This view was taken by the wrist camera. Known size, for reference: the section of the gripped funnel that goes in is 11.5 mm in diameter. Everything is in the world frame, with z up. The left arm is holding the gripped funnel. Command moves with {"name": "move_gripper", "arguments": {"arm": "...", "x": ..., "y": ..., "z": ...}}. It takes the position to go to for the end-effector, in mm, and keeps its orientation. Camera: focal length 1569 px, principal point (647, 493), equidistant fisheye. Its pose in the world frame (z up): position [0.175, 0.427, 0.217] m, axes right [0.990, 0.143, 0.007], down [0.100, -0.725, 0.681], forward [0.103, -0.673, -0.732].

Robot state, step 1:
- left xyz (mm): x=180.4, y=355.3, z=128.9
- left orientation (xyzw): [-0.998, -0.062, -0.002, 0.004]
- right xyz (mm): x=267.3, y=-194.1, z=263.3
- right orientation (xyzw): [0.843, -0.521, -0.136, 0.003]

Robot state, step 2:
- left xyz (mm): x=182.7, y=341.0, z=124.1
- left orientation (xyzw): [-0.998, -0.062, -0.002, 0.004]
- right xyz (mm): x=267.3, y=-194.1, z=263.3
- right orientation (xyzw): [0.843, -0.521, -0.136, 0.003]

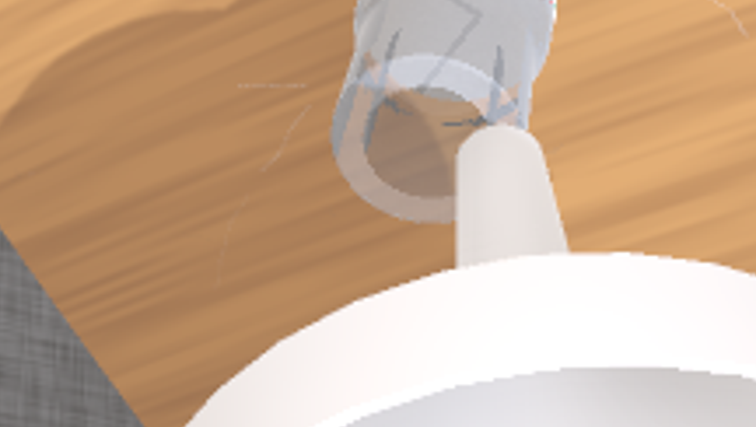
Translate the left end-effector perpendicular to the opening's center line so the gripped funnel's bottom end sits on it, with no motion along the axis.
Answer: {"name": "move_gripper", "arguments": {"arm": "left", "x": 174.9, "y": 342.0, "z": 124.1}}

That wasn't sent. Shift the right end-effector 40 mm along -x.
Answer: {"name": "move_gripper", "arguments": {"arm": "right", "x": 227.3, "y": -194.1, "z": 263.3}}
